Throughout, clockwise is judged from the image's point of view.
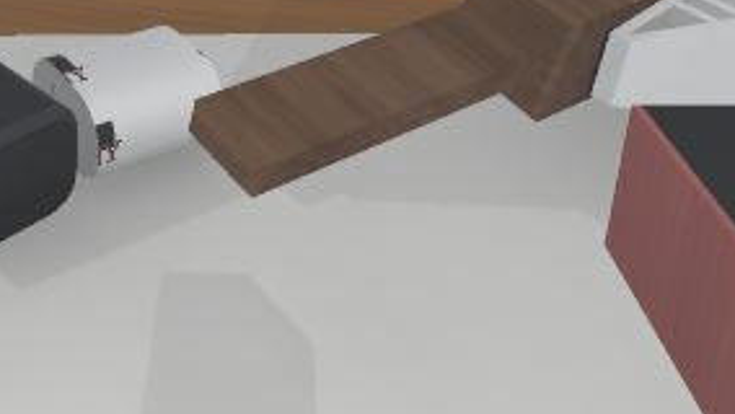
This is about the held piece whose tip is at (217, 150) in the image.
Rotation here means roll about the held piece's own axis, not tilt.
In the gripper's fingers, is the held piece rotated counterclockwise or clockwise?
clockwise
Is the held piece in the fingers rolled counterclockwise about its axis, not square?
no
